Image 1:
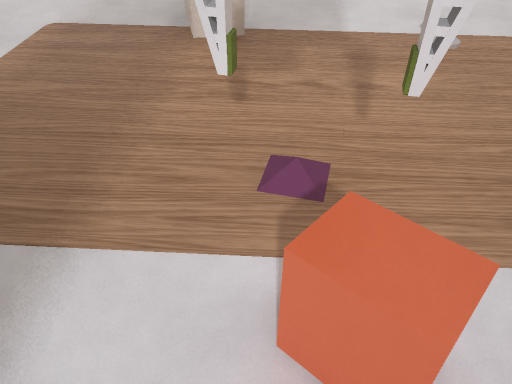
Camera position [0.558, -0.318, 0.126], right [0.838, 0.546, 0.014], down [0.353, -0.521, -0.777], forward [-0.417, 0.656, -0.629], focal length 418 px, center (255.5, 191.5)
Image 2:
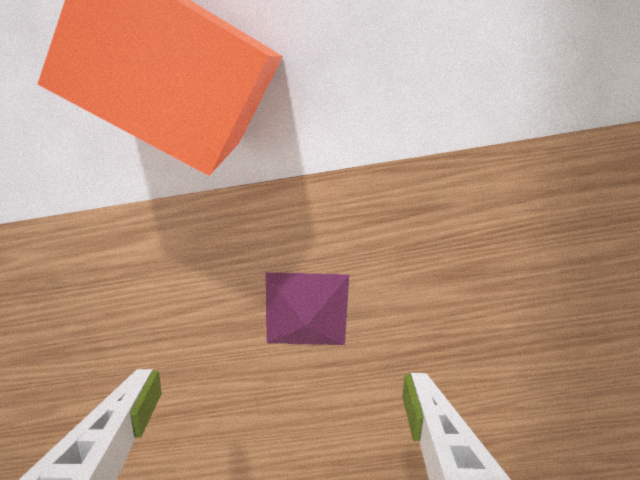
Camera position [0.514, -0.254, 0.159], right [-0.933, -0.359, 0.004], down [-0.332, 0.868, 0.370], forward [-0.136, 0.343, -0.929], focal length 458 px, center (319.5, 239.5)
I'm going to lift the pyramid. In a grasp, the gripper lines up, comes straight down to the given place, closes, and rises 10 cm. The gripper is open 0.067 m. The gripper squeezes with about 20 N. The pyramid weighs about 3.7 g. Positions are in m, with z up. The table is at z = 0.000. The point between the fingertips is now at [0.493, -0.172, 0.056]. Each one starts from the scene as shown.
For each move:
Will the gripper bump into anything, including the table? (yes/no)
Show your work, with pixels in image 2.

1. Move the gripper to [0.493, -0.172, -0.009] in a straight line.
Path of the gripper's tip: [282, 383] to [293, 279]
Height above the table: 0.056 m to -0.009 m
After 0.057 m, a finger hits the table at [204, 278].
Answer: yes

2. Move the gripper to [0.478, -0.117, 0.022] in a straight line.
Path of the gripper's tip: [282, 383] to [278, 445]
Height above the table: 0.056 m to 0.022 m
Nothing is in the way.
Answer: no
